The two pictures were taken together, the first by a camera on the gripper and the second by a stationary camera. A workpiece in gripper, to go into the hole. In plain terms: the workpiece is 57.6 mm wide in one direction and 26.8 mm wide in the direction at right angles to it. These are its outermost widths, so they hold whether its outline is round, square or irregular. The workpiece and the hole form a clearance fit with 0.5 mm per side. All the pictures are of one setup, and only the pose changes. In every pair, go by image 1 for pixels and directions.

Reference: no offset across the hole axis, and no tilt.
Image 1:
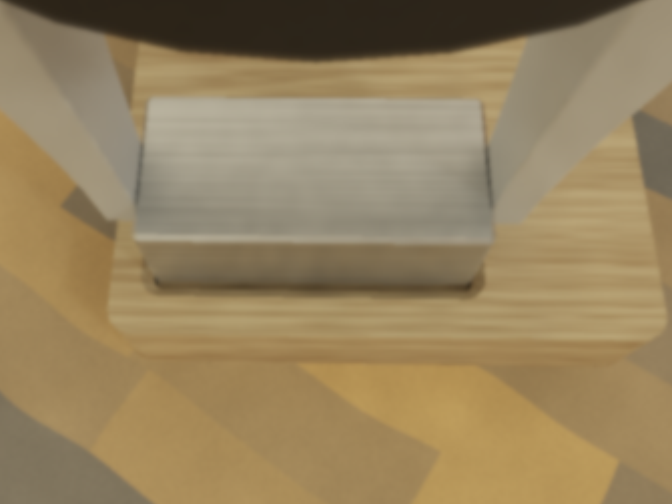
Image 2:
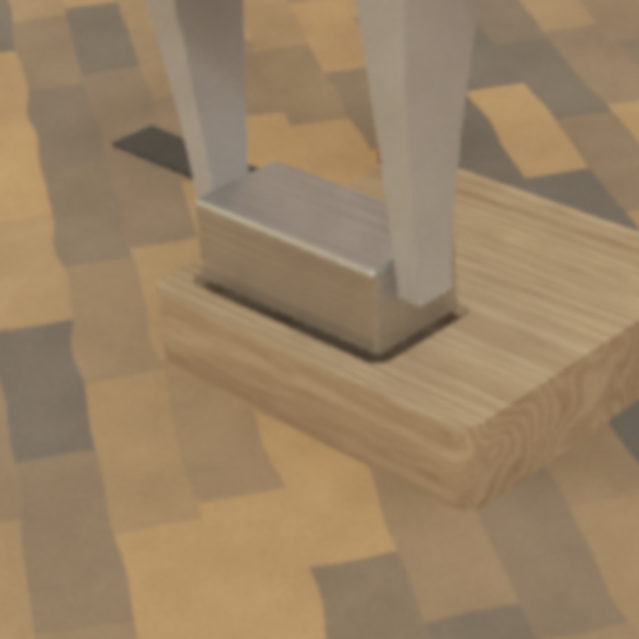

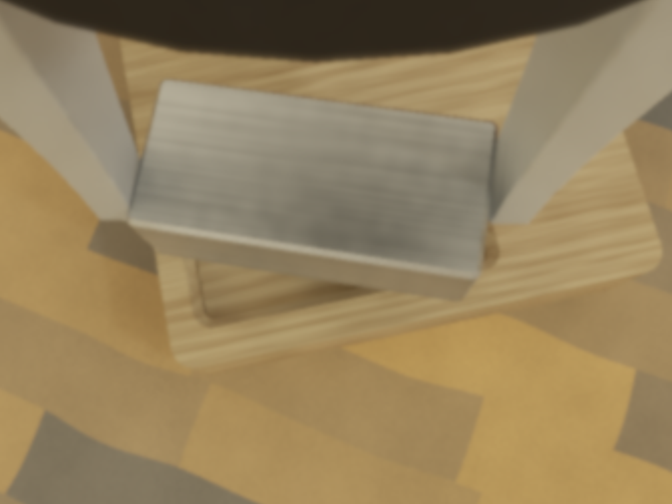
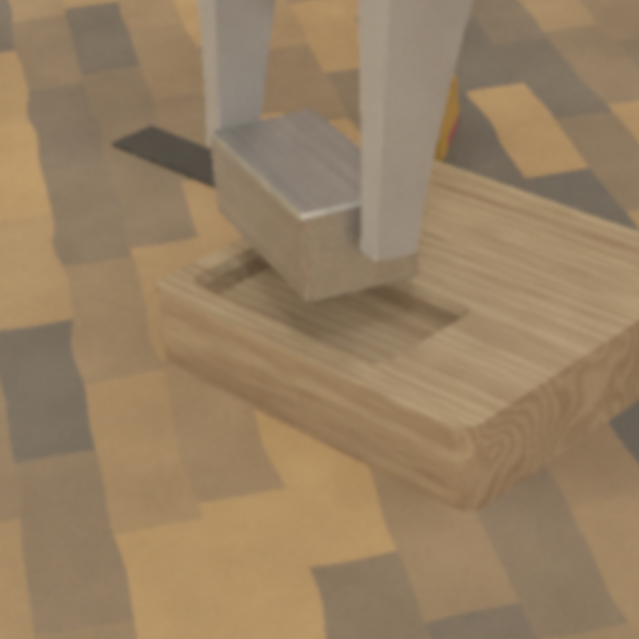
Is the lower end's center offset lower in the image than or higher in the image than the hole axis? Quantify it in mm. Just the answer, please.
Lower, 0.6 mm
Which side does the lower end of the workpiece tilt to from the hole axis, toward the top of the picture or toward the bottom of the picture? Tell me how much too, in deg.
Down, 2 degrees
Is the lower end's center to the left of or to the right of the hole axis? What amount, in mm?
Left, 3.2 mm
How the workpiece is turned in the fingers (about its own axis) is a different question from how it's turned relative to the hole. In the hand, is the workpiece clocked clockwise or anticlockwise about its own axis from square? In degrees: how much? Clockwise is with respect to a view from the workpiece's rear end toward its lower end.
Clockwise, 9 degrees
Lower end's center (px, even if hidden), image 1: (318, 209)

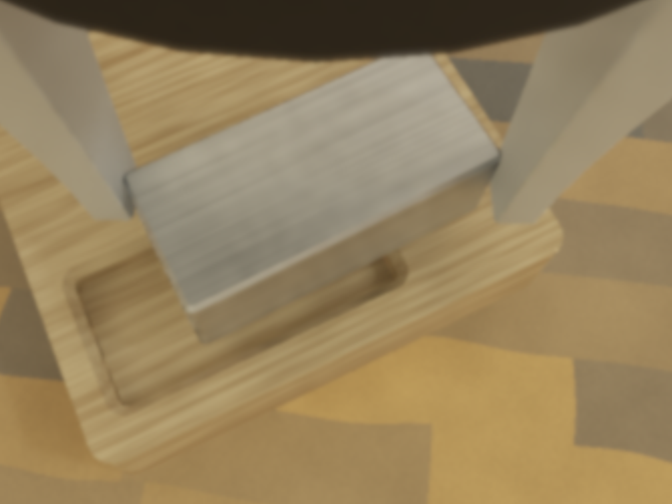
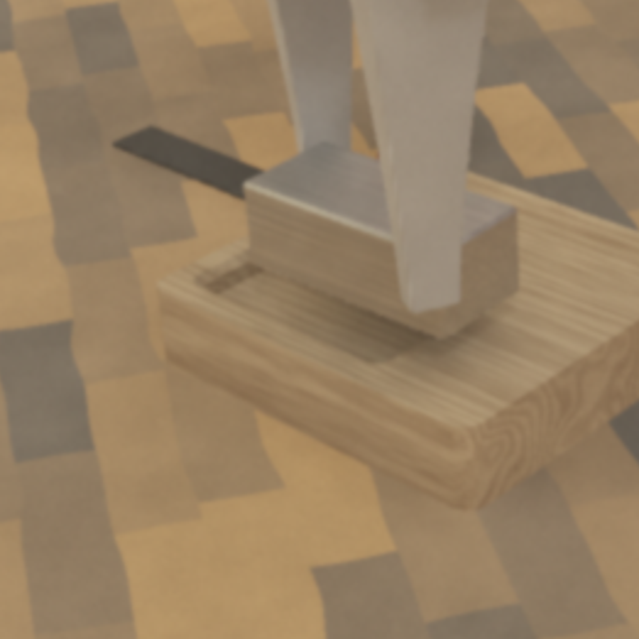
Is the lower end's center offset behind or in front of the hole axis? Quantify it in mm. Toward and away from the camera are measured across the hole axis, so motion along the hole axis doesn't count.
Behind, 6.9 mm
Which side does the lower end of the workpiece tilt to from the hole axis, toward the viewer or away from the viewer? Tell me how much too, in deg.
0 degrees
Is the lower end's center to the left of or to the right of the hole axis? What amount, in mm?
Right, 15.7 mm
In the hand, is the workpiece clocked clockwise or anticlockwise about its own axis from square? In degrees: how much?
Anticlockwise, 29 degrees
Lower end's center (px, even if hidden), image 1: (311, 216)

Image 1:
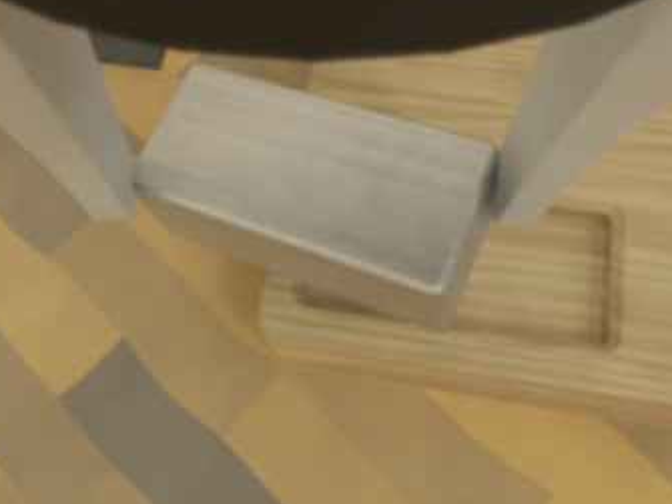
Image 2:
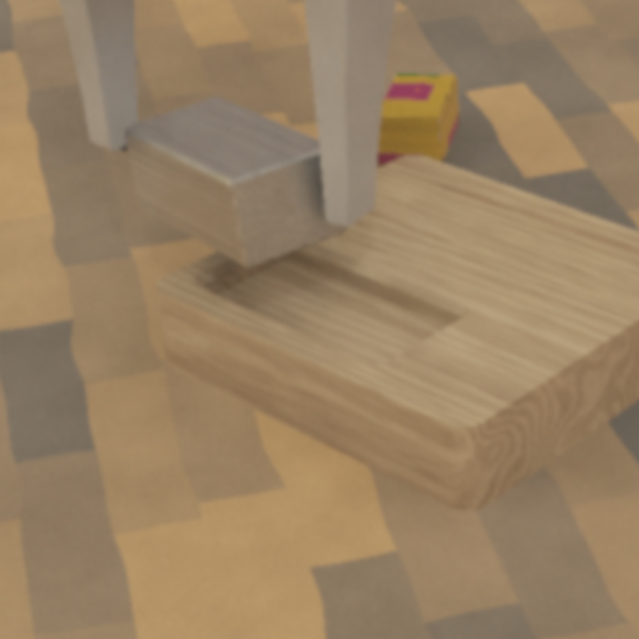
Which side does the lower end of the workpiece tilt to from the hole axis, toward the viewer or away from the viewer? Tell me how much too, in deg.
Toward, 1 degree
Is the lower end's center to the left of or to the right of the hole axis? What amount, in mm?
Left, 26.2 mm
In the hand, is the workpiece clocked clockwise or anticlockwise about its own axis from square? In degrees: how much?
Clockwise, 24 degrees
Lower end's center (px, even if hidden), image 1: (324, 218)
